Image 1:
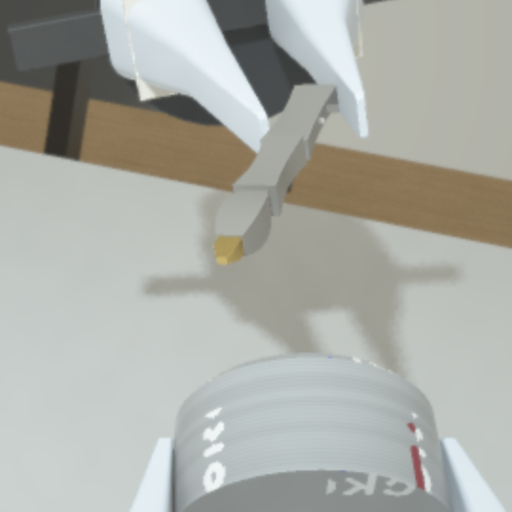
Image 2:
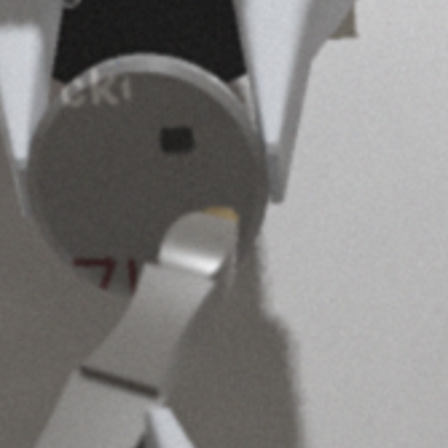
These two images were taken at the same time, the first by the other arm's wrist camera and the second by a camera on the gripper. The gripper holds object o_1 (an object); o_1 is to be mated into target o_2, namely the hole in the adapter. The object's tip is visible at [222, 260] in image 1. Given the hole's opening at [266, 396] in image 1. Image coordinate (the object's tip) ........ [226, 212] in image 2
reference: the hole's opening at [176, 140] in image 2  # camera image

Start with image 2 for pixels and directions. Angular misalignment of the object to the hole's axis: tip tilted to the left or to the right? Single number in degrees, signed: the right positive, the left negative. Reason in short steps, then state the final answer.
Tip at [226, 212]
30 mm back along its center line: [151, 344]
If it were straight, that would be at [233, 258]
The difference has a component of 84.3 px to the left
At about 9.68 px/mm, that's 84.3 / 9.68 = 8.7 mm
Its tail end leans asin(8.7 / 30) = 17° that way, so its tip points to the right
Final answer: 17

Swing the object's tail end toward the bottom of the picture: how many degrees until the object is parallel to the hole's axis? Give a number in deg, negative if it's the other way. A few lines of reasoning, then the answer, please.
Tip at [226, 212]
30 mm back along its center line: [151, 344]
If it were straight, that would be at [233, 258]
The difference has a component of 96.6 px toward the bottom of the picture
At about 9.6 px/mm, that's 96.6 / 9.6 = 10.1 mm
Its tail end leans asin(10.1 / 30) = 20° that way, so its tip points toward the top of the picture
Final answer: -20

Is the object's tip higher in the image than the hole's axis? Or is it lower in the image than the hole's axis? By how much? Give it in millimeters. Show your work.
Tip at [226, 212], hole at [176, 140]
Gap along the axis ≈ 27.3 mm
Pushed straight in, it lands at [221, 182]
Its miss has a component of 41.3 px toward the bottom of the picture
Scale that way ≈ 6.89 px/mm
Offset = 41.3 / 6.89 = 6.0 mm
Final answer: 6.0 mm lower

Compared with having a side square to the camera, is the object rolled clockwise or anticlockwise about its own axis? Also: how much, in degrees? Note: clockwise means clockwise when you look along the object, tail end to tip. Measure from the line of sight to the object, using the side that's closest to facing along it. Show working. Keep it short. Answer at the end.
Across its tip, its midline runs from [219, 210] to [233, 214]
Square to the camera, that would run from [220, 208] to [232, 216]
So it's rolled about 22° anticlockwise
Final answer: 22° anticlockwise

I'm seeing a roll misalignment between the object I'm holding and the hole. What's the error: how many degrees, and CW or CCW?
12° CW

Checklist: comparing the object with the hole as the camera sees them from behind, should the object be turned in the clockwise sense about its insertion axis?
No
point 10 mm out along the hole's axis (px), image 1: [263, 331]
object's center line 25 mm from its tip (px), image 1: [263, 187]
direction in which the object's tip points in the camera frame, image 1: [-0.33, 0.34, -0.88]
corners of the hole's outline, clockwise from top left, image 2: [158, 128], [192, 126], [195, 151], [161, 154]
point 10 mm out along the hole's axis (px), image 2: [176, 147]
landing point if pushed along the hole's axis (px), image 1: [224, 420]

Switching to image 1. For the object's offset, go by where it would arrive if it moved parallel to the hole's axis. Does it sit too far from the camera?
Yes.

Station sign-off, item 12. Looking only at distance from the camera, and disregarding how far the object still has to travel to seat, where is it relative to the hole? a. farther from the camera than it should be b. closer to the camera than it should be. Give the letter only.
a
